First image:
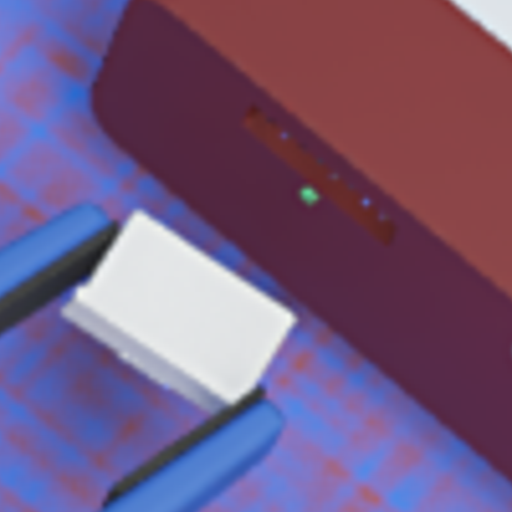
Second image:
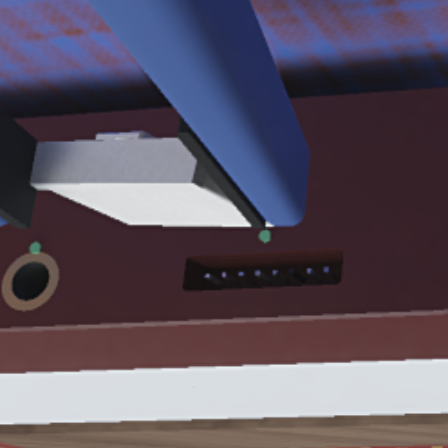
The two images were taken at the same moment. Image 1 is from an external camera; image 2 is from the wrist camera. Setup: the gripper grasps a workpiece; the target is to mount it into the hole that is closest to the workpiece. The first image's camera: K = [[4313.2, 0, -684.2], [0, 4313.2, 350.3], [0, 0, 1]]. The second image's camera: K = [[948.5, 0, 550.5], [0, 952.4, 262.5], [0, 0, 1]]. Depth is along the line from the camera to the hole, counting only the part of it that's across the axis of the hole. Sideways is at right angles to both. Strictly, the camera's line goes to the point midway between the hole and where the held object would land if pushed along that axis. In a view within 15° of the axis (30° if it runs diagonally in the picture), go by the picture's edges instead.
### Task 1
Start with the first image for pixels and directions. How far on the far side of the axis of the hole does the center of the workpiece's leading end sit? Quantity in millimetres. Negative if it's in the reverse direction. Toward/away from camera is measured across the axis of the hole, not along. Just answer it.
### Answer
2.2
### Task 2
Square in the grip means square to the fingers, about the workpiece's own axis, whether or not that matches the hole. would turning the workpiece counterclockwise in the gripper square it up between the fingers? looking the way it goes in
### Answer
yes
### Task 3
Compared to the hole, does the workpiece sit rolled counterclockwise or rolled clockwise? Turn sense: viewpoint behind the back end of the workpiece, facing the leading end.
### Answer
clockwise
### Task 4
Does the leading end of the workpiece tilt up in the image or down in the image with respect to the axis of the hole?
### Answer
up
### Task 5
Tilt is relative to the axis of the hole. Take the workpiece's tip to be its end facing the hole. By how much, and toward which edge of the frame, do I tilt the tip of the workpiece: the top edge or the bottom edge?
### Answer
13° toward the bottom edge
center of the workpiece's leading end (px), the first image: x=209, y=270
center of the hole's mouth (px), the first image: x=319, y=175
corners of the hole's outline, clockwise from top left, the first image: x=251, y=102, x=398, y=227, x=387, y=247, x=241, y=123
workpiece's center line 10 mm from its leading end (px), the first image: x=177, y=321
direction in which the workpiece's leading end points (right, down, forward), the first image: [0.54, -0.74, 0.39]
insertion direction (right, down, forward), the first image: [0.72, -0.61, 0.33]
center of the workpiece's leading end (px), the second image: x=204, y=208
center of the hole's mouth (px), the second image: x=262, y=269
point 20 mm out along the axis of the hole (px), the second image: x=203, y=227
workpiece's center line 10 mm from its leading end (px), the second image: x=153, y=183
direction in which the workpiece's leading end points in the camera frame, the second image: [0.36, 0.29, 0.89]
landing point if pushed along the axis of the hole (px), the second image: x=270, y=258
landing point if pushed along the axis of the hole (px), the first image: x=309, y=176
